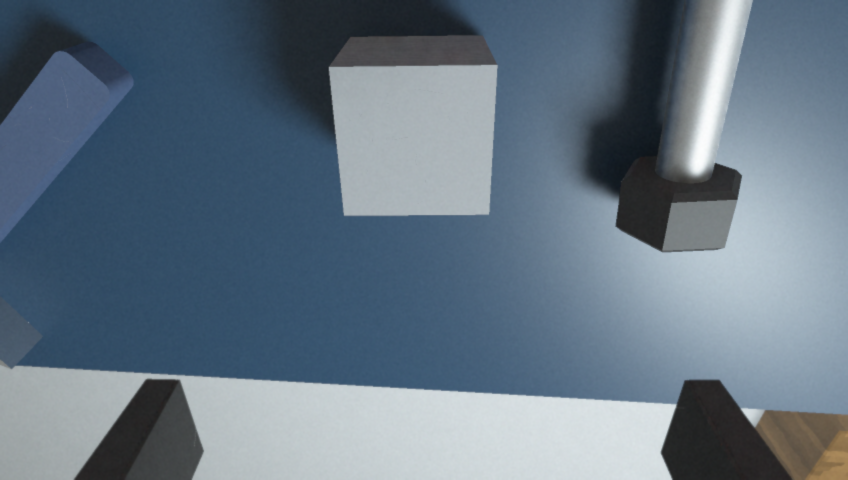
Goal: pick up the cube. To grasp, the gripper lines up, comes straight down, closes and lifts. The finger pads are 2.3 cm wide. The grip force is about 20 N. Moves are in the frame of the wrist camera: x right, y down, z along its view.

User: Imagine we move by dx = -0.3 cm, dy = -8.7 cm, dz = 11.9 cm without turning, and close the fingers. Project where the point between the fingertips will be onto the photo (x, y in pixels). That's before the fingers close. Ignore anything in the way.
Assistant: (420, 133)

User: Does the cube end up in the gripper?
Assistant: Yes.

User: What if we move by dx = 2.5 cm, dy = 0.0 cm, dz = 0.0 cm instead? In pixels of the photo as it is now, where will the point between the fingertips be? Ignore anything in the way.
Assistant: (542, 417)

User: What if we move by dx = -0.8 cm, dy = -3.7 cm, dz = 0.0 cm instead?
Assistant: (396, 248)

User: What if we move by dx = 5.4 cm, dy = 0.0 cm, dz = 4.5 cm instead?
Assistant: (605, 368)

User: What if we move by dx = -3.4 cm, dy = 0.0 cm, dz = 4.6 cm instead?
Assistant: (317, 367)

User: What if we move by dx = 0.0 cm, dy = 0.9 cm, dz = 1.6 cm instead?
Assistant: (430, 431)

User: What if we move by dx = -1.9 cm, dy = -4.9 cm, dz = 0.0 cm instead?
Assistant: (344, 196)

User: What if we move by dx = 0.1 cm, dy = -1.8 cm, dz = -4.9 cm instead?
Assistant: (445, 402)
